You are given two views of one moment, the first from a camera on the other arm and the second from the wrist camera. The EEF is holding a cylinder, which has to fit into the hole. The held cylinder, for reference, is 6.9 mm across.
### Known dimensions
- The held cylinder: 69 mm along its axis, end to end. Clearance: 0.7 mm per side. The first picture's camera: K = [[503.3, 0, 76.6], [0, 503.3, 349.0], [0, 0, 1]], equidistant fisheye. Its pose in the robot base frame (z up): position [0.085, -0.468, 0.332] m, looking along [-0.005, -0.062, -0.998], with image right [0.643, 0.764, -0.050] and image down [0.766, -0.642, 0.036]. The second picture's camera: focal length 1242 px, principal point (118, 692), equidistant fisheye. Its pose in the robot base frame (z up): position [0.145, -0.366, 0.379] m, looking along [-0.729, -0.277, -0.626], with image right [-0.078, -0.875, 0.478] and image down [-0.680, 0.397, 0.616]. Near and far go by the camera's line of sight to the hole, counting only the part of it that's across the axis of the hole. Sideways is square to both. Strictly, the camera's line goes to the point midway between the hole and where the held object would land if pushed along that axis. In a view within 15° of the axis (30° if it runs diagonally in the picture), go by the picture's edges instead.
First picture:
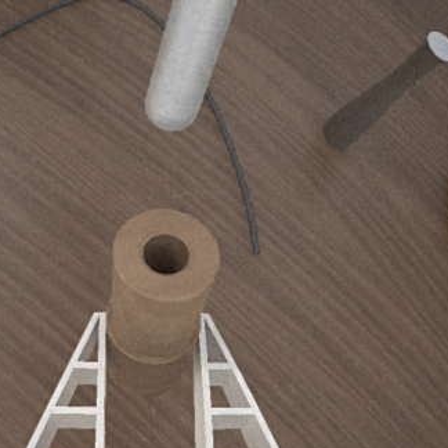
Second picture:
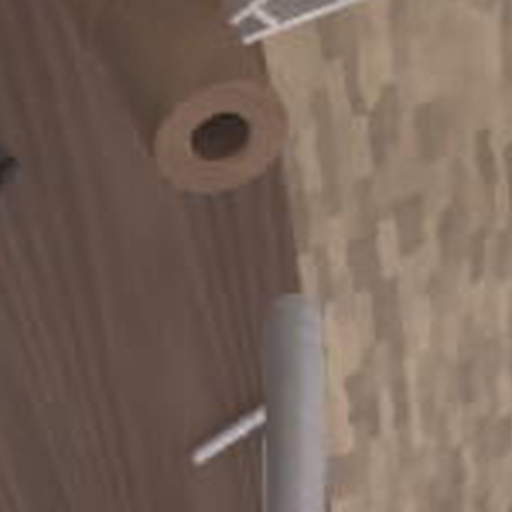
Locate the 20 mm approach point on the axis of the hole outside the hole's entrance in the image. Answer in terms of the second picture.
(274, 236)

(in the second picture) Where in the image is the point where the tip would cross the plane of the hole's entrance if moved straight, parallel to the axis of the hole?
(220, 162)

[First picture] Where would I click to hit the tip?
(164, 126)

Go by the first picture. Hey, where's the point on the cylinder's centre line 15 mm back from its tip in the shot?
(197, 24)

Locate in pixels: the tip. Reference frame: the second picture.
(293, 301)

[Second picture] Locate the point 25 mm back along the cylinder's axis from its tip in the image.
(294, 469)

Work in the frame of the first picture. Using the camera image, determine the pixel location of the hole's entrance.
(166, 251)

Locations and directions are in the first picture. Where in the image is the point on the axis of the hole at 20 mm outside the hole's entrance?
(179, 180)

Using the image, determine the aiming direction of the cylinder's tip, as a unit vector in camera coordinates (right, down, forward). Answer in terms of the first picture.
[-0.16, 0.57, 0.81]

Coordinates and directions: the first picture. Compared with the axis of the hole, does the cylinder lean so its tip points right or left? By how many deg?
Left, 9°

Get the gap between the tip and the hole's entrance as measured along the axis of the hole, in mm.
28 mm

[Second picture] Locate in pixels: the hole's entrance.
(222, 140)

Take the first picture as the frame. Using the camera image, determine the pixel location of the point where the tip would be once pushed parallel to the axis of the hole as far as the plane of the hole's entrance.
(151, 237)

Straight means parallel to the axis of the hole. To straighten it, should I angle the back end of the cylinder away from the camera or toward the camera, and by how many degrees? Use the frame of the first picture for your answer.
Toward the camera, 18 degrees

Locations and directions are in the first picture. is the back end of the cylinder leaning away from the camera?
yes

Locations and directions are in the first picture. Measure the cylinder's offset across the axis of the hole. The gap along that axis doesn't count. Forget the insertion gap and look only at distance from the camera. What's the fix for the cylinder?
Move it toward the camera.

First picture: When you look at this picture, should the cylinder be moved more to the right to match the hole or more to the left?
right

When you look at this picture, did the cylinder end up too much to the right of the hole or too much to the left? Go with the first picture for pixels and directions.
left

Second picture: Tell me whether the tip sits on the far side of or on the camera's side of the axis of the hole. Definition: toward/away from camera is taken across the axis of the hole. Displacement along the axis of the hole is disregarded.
Far side

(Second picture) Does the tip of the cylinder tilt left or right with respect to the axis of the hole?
Right

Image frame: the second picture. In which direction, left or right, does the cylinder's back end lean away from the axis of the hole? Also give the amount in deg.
Left, 19°
